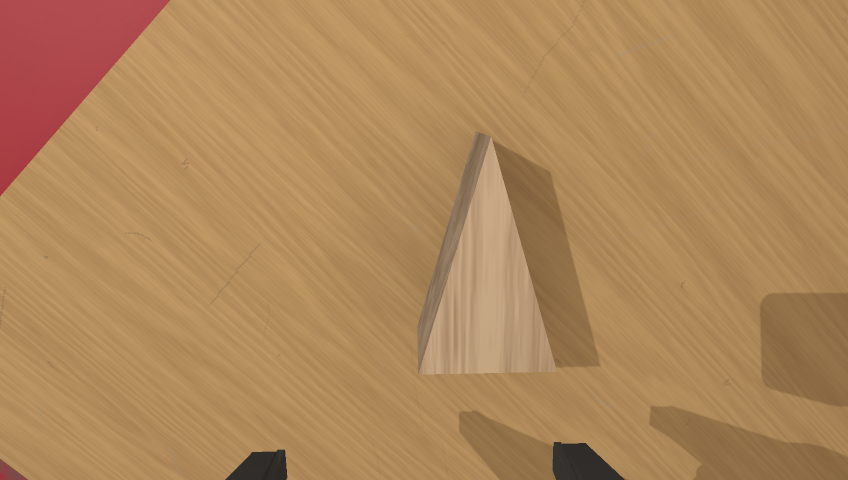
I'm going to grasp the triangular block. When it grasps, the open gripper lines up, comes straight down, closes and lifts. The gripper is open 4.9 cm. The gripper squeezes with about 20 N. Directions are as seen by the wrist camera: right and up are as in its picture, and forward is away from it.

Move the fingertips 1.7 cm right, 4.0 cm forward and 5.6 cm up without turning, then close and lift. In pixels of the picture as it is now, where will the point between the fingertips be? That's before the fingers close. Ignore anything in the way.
(489, 177)

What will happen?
It's held firmly, and lifts cleanly.

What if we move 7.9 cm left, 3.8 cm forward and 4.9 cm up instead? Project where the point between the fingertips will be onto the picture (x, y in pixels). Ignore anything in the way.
(105, 205)

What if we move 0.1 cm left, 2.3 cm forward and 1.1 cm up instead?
(418, 368)

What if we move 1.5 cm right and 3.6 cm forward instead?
(482, 402)
